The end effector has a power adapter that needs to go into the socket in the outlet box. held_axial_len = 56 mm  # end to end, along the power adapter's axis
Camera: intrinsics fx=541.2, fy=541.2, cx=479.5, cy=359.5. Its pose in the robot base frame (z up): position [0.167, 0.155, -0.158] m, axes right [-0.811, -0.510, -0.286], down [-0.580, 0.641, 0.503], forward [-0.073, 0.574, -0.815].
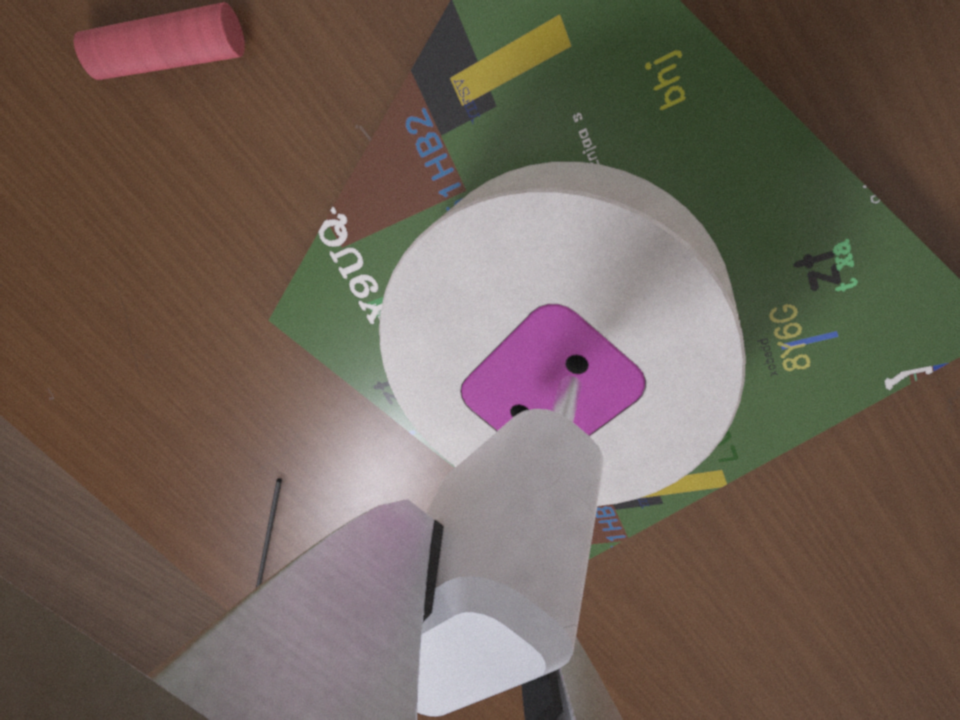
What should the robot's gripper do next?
It's lined up and straight, so guide it straight in.
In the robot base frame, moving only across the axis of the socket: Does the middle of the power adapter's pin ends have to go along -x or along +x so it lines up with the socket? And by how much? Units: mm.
0.1 mm -x
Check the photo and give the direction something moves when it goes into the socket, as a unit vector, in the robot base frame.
[0.00, 0.00, -1.00]
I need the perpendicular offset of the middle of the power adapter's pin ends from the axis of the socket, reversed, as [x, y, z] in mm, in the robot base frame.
[-0.1, 0.0, 0.0]
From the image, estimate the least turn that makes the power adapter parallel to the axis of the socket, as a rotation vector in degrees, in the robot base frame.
[0, 0, 0]
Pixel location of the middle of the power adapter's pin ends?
(540, 409)
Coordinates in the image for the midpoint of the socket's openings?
(547, 389)
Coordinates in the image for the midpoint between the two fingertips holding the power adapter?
(480, 572)
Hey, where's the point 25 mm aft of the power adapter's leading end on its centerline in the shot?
(510, 494)
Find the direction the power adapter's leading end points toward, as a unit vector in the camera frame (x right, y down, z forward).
[0.29, -0.50, 0.81]
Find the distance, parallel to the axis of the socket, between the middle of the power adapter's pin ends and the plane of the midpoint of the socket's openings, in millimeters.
7.6 mm
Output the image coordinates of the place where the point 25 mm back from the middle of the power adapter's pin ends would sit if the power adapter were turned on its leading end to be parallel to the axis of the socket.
(511, 495)
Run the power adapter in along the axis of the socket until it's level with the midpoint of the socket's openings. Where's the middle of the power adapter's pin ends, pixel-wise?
(547, 389)
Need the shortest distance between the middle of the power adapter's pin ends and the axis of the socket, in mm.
0.1
